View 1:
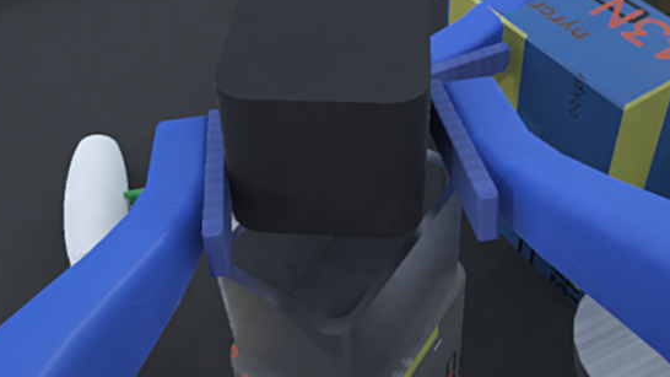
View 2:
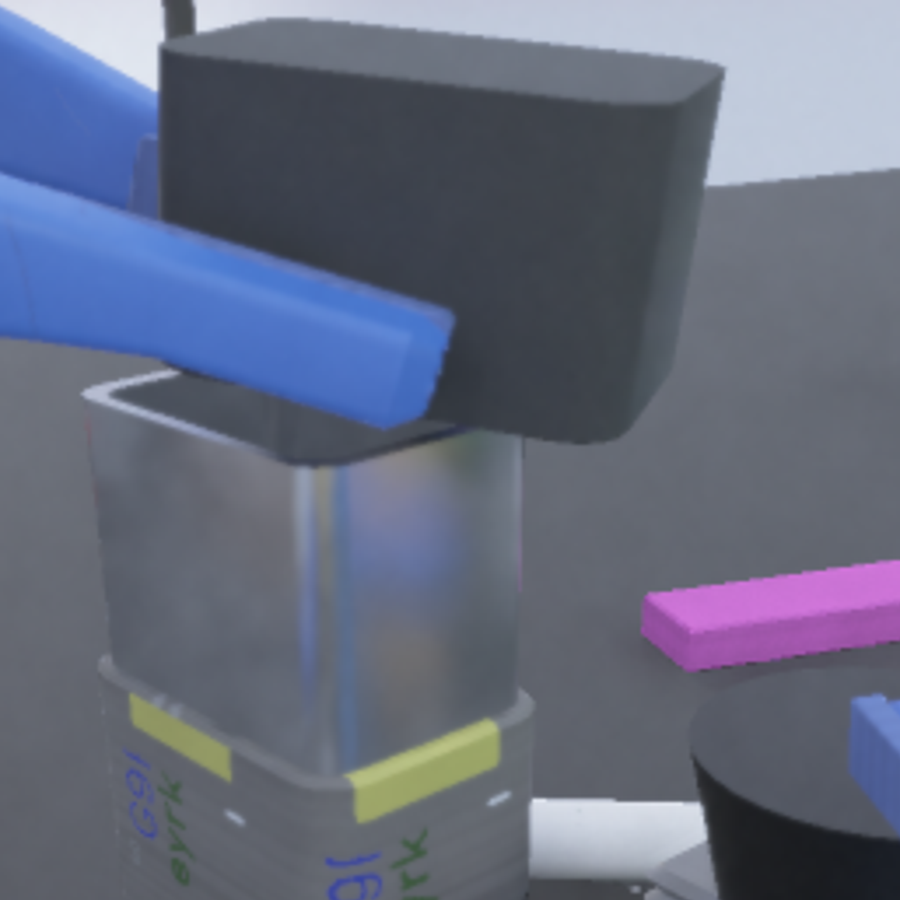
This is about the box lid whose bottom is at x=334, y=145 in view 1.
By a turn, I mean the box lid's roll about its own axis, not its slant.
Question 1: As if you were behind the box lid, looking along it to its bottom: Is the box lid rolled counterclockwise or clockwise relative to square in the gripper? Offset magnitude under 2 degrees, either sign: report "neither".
Clockwise

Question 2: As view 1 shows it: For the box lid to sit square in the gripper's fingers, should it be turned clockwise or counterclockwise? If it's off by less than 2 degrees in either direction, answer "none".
Counterclockwise
